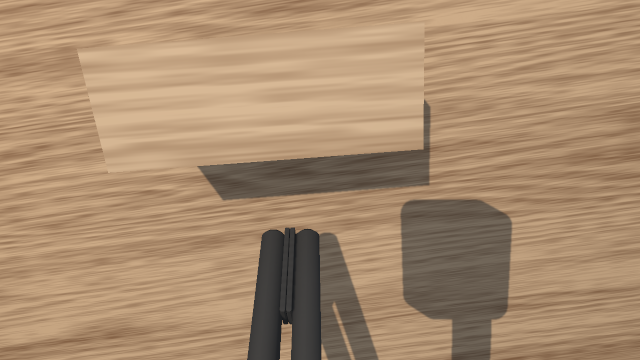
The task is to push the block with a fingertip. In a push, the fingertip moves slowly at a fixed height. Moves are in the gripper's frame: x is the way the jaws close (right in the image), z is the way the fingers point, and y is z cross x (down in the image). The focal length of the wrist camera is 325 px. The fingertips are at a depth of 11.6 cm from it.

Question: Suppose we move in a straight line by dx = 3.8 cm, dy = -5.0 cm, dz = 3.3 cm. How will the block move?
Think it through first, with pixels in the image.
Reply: The push goes from [291, 236] to [406, 56].
In the image, it goes mostly up.
The center of mass is at [270, 98].
The push's line passes right of the center of mass.
Pushing up, right of the center of mass, turns it counterclockwise.
Answer: It slides, and turns counterclockwise by about 30° (seen from above).

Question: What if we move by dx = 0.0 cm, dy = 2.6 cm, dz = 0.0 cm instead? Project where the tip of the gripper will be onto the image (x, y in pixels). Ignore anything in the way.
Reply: [295, 269]

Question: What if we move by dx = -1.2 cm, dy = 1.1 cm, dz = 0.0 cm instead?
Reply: [261, 251]
